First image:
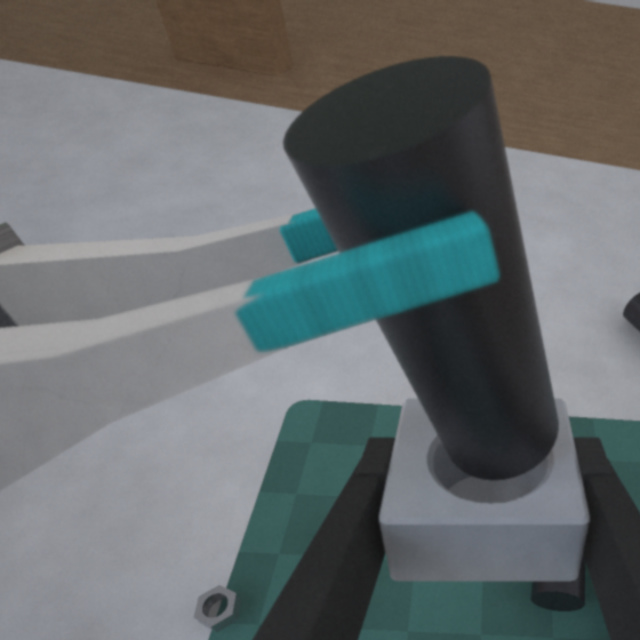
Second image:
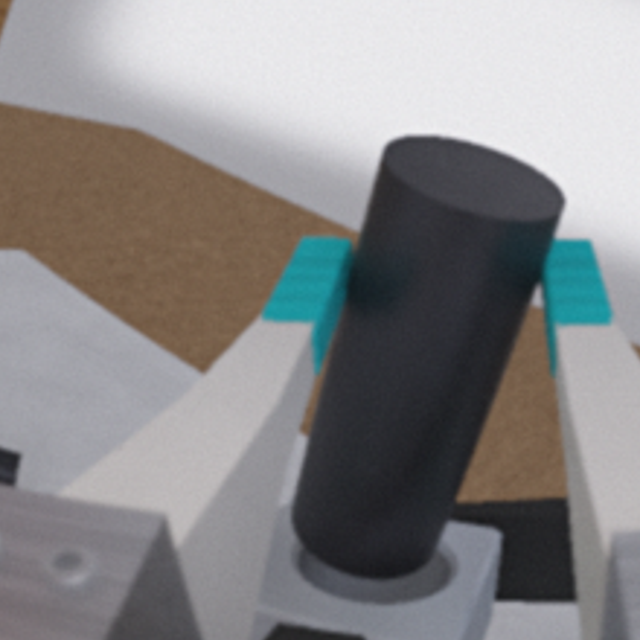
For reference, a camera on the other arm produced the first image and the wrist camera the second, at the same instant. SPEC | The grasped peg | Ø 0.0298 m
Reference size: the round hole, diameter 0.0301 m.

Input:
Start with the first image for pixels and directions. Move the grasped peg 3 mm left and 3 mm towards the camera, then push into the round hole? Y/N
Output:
No. Tilt the grasped peg's rear end 13 deg right and 15 deg away from the camera, pivoting on its tip. Then make that move, and push it straight in.
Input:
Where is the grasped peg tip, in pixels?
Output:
[500, 429]
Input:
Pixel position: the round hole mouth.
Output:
[490, 455]
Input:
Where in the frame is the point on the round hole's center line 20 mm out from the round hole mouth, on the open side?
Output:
[490, 393]
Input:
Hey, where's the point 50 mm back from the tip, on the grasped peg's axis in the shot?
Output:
[444, 273]
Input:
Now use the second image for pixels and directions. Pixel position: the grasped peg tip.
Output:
[365, 523]
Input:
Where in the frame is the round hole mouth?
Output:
[374, 558]
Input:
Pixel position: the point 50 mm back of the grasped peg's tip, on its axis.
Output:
[428, 324]
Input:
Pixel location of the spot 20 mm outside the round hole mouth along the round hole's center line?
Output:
[379, 471]
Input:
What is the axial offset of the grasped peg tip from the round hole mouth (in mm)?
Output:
6 mm
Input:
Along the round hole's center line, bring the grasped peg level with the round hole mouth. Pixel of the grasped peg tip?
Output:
[363, 549]
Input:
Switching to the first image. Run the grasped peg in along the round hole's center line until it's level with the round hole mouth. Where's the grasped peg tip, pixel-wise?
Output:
[500, 447]
